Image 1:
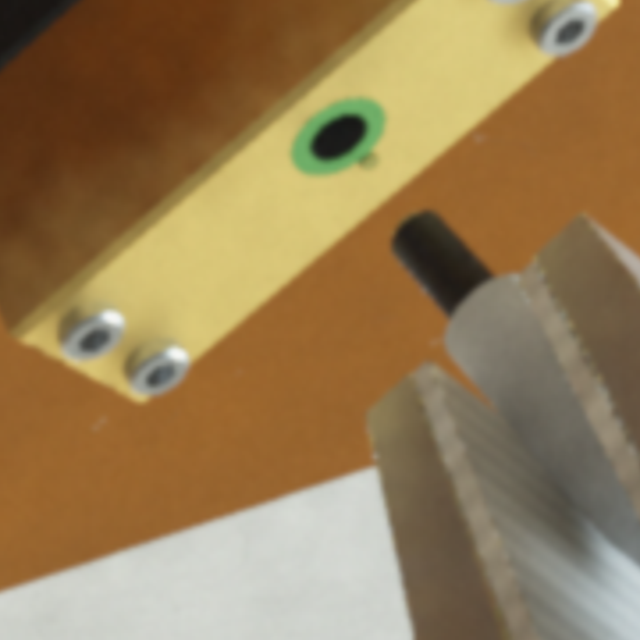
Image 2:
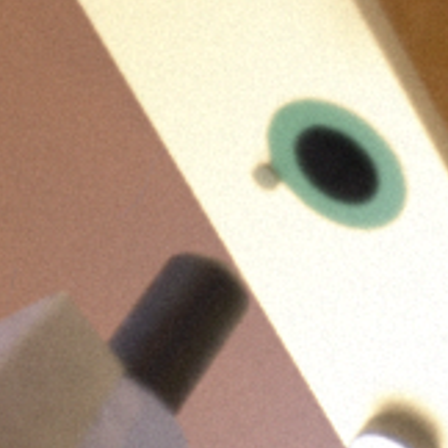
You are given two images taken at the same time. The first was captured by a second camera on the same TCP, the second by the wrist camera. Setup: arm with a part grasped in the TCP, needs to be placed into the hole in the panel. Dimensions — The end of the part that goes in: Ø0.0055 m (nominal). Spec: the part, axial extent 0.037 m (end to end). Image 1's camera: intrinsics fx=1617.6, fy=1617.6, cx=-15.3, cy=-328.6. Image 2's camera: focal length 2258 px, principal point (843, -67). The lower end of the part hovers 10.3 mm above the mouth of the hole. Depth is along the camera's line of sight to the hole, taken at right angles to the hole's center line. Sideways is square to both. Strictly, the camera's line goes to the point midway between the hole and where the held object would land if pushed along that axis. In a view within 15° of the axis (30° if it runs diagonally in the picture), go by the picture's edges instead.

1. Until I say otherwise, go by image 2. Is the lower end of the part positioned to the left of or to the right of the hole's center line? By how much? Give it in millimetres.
0.8 mm left
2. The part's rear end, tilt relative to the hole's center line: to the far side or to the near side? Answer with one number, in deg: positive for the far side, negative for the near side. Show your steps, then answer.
If it were straight, the part would be seen about 55° from end-on
It's seen about 57° from end-on
Its rear end leans 57 - 55 = 2° to the far side, so its leading end points to the near side
Final answer: +2
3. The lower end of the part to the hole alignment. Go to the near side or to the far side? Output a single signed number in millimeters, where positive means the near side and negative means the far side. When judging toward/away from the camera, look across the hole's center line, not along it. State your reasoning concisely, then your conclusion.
Image 2: leading end at (213, 277), hole at (336, 165)
Image 1: leading end at (410, 228), hole at (338, 137)
Let g be the gap along the axis, d the offset away from image 2's camera, and s the offset to the right in image 2
s ≈ -0.8 mm
In image 2 it looks 9.4 mm out along the axis: 0.78 g + 0.63 d = 9.4
In image 1 it looks 0.8 mm across the axis (right is positive): 0.63 d + 0.78 s = 0.8
Solving: g = 10.2 mm, d = 2.3 mm
Final answer: +2.3
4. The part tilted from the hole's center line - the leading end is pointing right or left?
left
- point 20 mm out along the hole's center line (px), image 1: (455, 309)
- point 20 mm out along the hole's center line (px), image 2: (139, 379)
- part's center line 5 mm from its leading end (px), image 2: (169, 340)
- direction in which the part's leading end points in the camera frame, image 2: [0.30, -0.60, 0.74]
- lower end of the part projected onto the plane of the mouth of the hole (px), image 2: (310, 173)
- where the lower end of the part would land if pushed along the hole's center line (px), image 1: (353, 144)
